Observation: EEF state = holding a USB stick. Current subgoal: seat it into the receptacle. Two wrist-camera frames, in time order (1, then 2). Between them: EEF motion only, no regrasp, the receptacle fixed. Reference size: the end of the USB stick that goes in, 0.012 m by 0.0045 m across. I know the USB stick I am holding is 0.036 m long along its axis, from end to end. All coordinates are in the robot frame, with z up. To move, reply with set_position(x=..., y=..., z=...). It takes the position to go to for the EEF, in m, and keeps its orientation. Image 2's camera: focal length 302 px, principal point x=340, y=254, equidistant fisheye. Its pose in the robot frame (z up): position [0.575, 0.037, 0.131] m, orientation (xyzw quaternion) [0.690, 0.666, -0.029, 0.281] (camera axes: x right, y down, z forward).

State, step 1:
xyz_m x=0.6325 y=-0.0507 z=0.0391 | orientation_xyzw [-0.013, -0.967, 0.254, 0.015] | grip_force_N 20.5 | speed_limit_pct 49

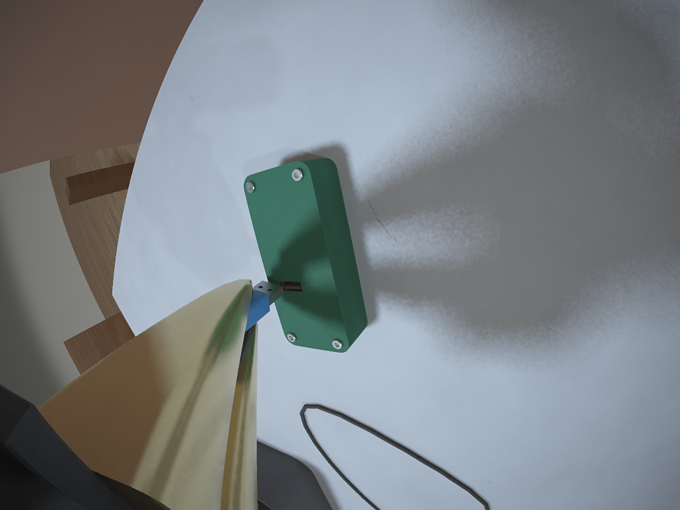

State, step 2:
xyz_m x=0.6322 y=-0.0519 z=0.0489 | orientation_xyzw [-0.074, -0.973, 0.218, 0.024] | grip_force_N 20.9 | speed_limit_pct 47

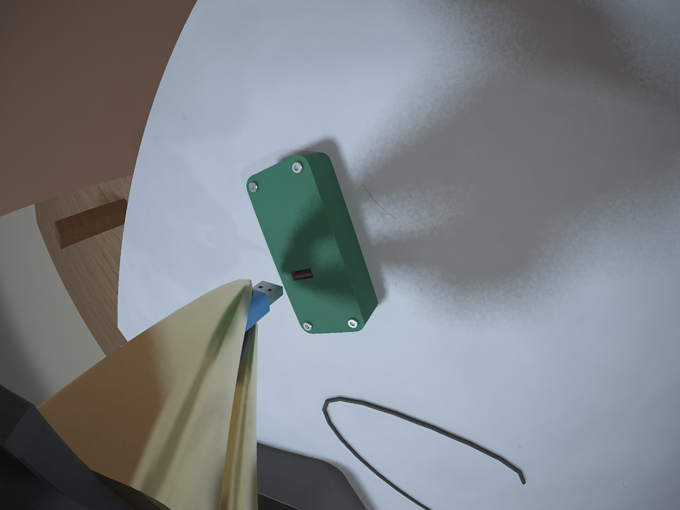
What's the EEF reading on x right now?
0.6322

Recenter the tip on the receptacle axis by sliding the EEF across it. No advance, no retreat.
set_position(x=0.6302, y=-0.0426, z=0.0489)

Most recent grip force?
20.9 N
